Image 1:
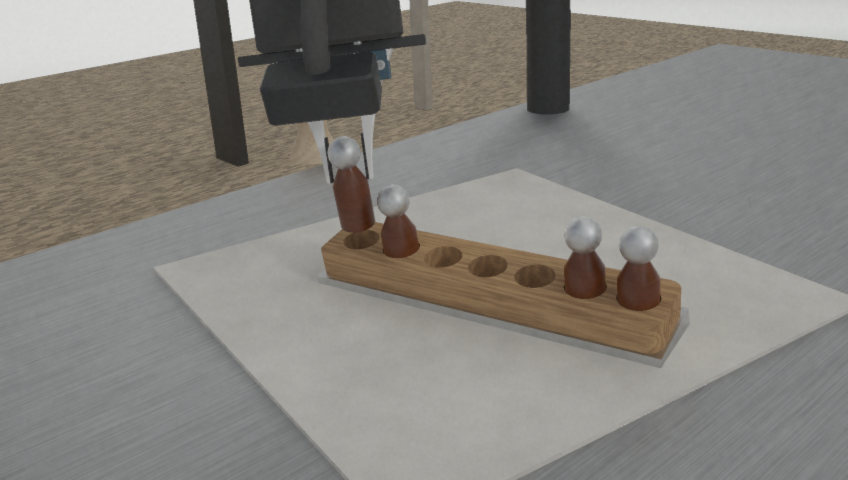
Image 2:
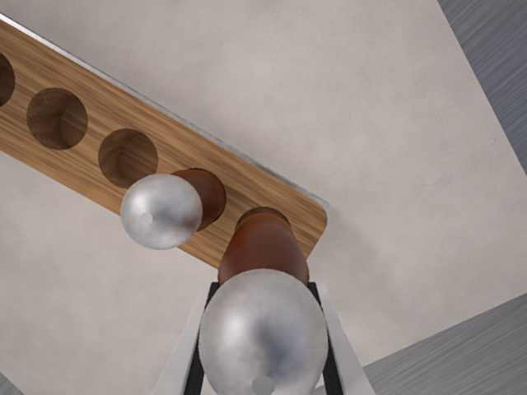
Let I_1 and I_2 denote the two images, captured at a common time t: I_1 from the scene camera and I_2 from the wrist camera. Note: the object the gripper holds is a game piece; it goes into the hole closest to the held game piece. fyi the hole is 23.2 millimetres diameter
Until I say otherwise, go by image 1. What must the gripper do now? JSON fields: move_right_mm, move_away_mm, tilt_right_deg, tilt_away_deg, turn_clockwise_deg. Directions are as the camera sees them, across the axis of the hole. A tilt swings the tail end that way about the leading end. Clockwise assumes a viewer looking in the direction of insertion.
{"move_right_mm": 0.1, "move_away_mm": 0.1, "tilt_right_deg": 0, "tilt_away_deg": 0, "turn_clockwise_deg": 0}
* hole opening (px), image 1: (361, 239)
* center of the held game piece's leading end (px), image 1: (358, 223)
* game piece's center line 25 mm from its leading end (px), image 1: (351, 188)
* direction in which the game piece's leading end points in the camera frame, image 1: [0.13, 0.85, 0.52]
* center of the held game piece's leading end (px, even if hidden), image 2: (263, 243)
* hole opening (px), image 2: (263, 235)
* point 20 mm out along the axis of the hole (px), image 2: (263, 251)
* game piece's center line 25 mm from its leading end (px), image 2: (263, 271)
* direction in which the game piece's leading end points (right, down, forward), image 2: [0.00, -0.11, 0.99]
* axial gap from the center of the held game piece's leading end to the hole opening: 11.6 mm
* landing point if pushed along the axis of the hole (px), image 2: (263, 234)
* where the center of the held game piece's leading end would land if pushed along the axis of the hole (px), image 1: (361, 239)
